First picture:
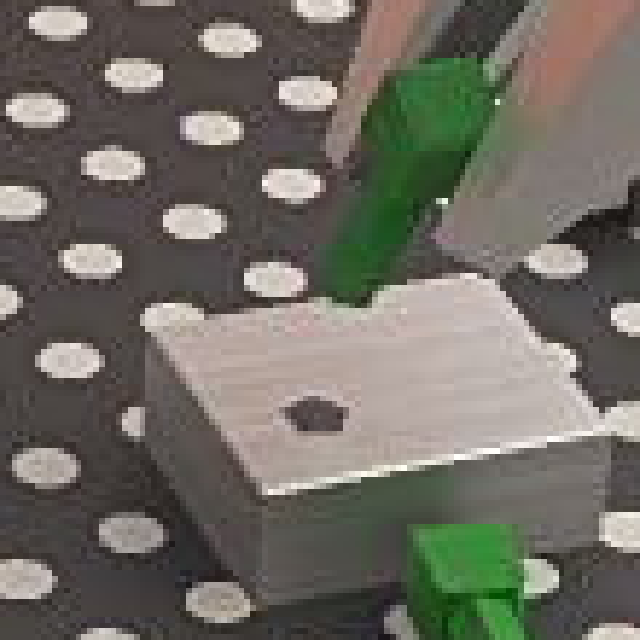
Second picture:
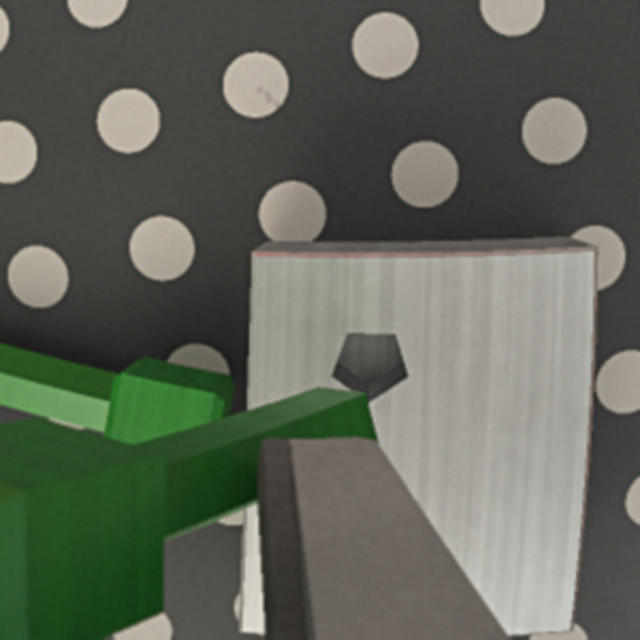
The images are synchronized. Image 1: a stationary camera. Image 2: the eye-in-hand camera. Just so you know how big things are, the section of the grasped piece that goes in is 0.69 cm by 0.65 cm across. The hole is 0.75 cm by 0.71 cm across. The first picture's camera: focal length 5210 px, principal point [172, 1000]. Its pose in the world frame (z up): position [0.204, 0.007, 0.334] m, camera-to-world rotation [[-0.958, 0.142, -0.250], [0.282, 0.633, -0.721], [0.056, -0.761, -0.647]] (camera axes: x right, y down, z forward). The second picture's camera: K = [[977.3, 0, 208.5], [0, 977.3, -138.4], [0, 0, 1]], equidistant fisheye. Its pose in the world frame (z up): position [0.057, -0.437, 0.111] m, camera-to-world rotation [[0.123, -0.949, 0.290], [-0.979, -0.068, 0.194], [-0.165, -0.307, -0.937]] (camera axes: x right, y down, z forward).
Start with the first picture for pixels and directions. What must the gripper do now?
Swing the grasped piece's back end 13 deg to the left and 26 deg away from the viewer, pivoting on its leading end. Shift the grasped piece 0.0021 m to the left and 0.0013 m away from the viewer. Then guide it straight in.
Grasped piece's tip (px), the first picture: [348, 282]
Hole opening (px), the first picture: [316, 416]
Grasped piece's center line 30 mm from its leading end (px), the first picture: [430, 138]
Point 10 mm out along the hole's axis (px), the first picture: [323, 338]
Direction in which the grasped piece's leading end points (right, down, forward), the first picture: [-0.25, 0.36, 0.90]
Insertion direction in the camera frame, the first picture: [-0.06, 0.76, 0.65]
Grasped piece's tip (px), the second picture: [341, 424]
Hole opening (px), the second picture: [370, 364]
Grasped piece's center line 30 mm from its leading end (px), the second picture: [53, 526]
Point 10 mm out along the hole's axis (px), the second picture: [369, 386]
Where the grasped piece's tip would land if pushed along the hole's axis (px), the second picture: [347, 377]
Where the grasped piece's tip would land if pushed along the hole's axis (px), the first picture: [335, 424]
